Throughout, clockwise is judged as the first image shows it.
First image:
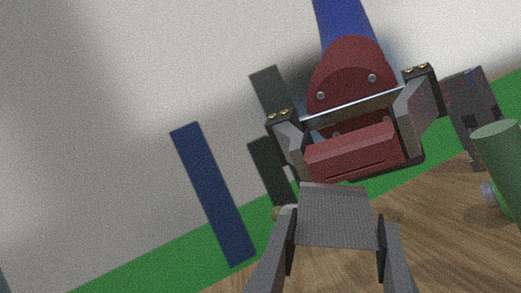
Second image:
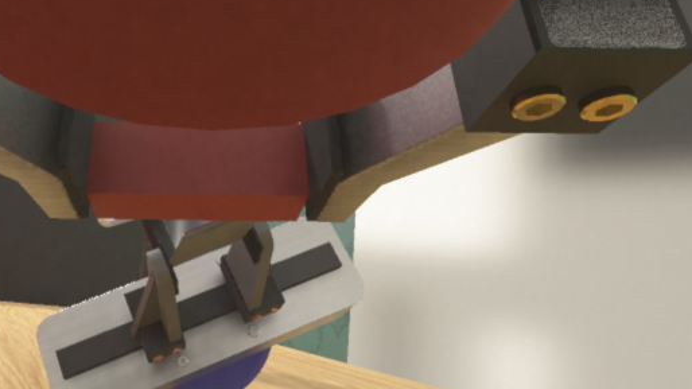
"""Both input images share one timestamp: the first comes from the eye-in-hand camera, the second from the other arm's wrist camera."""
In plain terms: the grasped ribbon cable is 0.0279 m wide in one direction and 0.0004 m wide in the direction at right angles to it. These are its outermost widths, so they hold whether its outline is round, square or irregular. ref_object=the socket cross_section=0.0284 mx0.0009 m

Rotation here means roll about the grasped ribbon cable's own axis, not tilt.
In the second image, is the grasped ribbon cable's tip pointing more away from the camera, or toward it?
Toward
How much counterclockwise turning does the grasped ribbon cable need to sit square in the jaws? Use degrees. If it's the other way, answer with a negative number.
2.5
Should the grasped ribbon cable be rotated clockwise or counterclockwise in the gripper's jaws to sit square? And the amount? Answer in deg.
Counterclockwise, 2.5°
